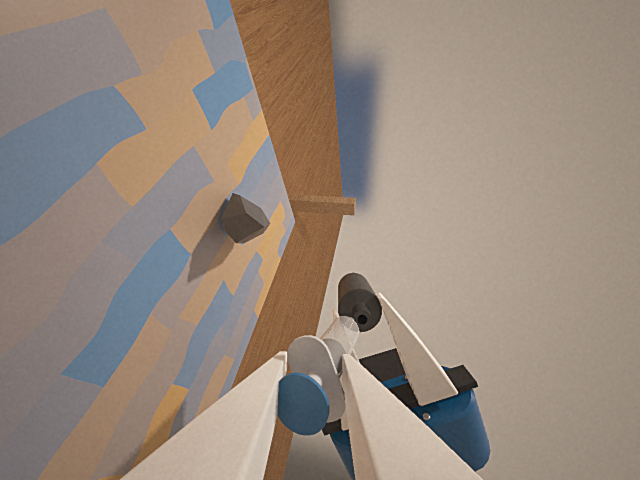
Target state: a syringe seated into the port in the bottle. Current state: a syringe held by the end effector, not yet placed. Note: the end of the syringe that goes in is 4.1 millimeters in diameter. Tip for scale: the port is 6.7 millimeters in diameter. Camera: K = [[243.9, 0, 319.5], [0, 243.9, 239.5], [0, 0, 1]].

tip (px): (351, 320)
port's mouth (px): (362, 319)
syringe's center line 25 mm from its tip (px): (342, 335)
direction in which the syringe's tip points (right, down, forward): [0.33, -0.03, 0.94]
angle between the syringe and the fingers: 19°
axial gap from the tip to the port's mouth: 0.0021 m
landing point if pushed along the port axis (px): (351, 318)
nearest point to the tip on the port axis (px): (362, 320)

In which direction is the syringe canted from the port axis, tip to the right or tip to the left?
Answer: right

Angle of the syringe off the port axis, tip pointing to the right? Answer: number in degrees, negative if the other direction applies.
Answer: +15

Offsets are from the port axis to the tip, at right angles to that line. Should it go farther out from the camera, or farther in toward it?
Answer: Farther out from the camera, 1.8 mm.

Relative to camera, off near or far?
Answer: Near
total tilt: 15°
